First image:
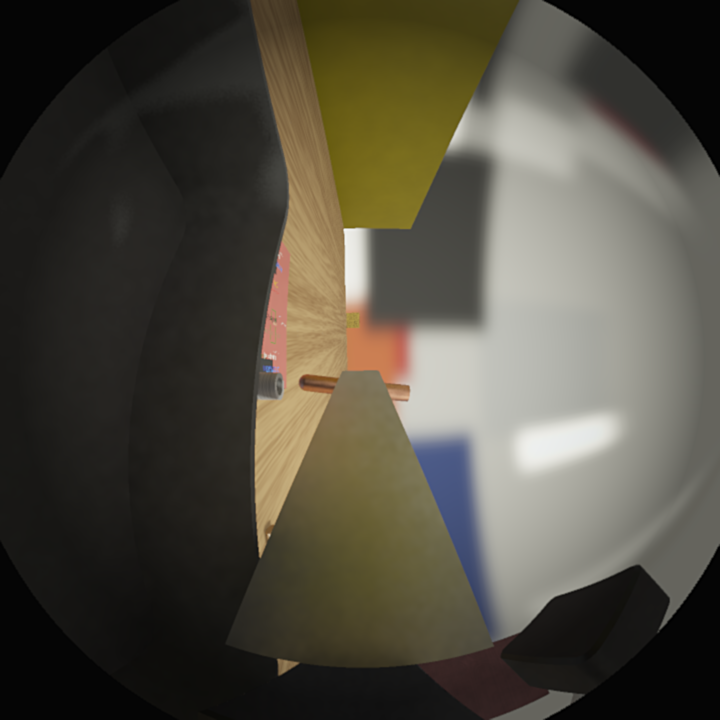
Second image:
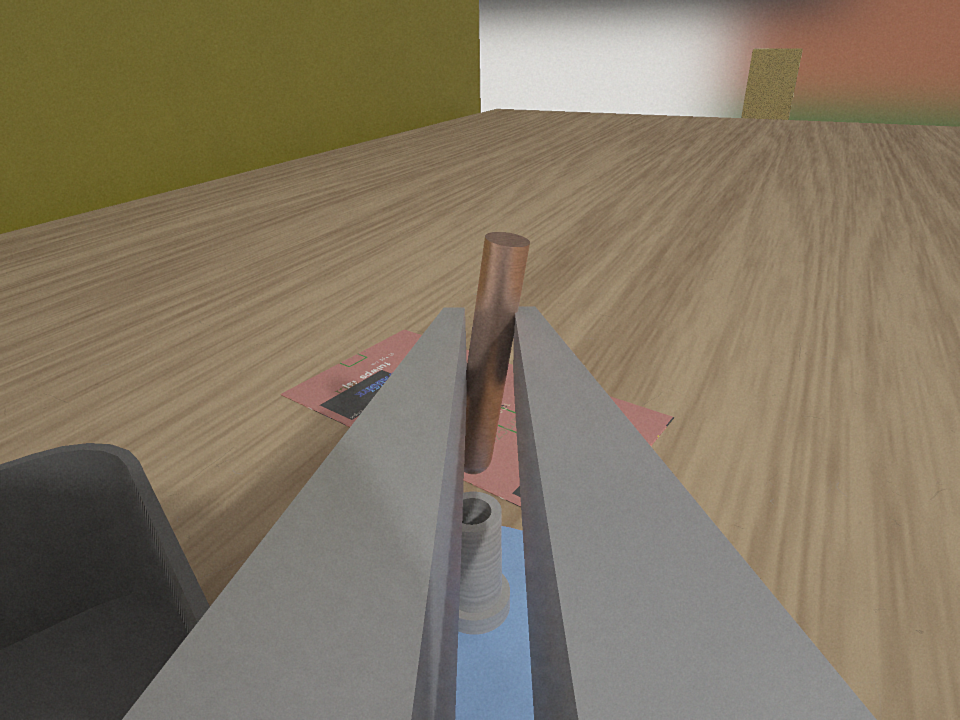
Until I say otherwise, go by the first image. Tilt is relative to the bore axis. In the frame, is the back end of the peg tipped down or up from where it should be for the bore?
down
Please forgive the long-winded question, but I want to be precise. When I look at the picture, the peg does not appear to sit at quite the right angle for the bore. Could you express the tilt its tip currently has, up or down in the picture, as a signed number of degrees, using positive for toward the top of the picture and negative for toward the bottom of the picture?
+7°
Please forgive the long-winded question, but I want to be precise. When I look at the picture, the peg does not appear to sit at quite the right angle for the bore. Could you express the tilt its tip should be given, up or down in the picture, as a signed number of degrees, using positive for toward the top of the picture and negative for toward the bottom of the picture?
-7°
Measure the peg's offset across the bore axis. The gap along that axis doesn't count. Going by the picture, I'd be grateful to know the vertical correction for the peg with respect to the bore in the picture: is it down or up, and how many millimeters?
Down, 2.2 mm
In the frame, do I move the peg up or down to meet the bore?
down
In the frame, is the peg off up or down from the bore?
up
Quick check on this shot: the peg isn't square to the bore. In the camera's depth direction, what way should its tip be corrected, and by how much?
Away from the camera, 5°
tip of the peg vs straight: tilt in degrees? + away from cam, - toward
-5°
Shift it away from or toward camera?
Toward
